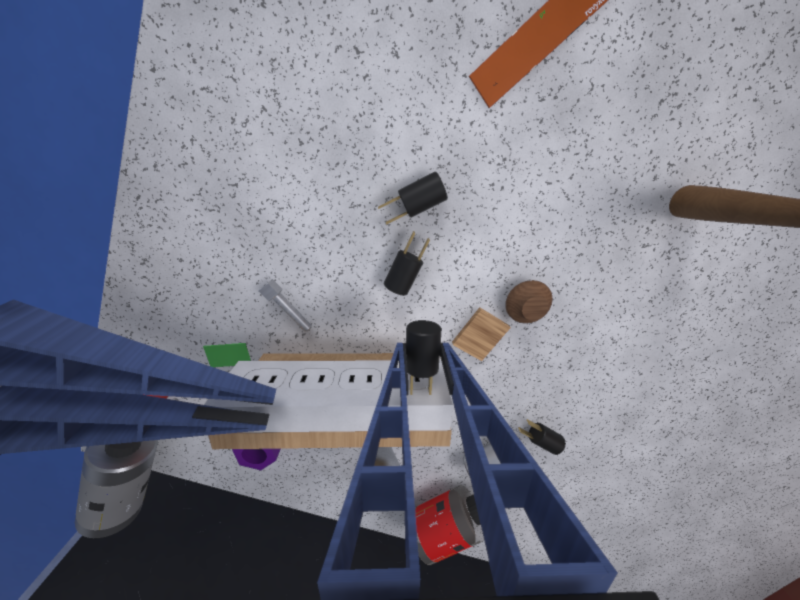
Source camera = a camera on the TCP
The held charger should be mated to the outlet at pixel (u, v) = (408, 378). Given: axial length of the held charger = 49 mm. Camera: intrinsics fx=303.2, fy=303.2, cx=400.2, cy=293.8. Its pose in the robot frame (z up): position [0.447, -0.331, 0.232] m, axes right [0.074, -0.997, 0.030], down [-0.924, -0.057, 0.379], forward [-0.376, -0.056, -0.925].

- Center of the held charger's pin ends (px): (420, 392)

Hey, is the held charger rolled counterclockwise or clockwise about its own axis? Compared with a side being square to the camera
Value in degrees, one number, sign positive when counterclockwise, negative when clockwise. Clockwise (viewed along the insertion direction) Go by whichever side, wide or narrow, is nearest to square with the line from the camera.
+7

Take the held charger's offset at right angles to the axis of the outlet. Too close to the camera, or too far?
Too close.

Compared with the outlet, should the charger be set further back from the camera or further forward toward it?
Further back

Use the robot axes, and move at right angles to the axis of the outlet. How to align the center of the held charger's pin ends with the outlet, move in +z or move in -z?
-z
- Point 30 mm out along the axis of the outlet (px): (409, 342)

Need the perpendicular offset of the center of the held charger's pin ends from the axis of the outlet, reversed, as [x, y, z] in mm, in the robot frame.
[-0.4, 7.4, -15.4]

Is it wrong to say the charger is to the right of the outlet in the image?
No
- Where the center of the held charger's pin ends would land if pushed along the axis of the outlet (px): (420, 392)
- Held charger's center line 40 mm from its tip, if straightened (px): (423, 341)

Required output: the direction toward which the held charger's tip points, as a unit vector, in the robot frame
[-1.00, -0.05, 0.04]

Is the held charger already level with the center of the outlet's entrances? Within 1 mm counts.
Yes
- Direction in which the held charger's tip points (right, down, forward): [-0.02, 0.94, 0.34]

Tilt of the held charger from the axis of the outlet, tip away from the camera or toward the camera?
Toward

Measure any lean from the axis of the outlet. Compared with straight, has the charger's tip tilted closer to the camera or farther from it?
Closer to the camera.
